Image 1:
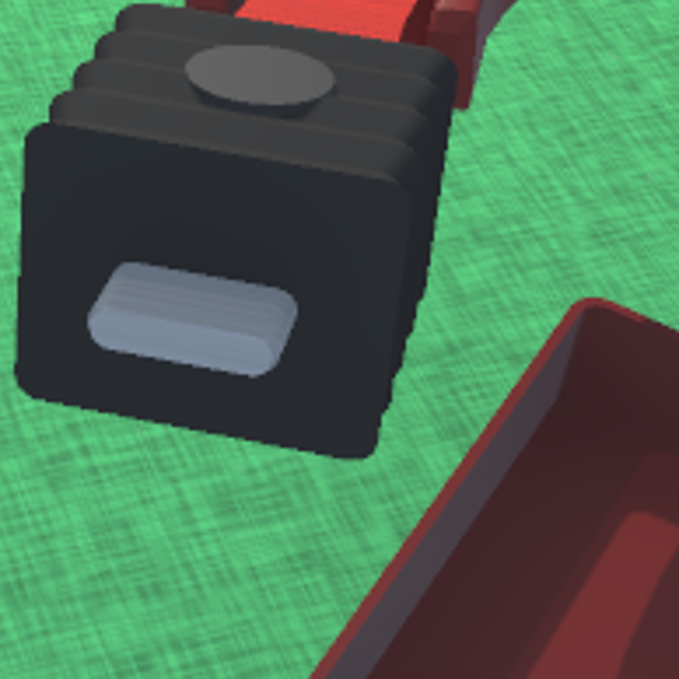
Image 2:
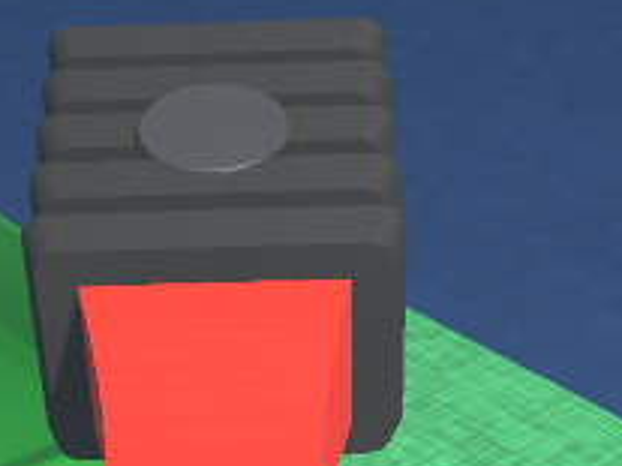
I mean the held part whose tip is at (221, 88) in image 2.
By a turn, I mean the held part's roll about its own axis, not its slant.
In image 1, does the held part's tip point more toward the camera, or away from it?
toward
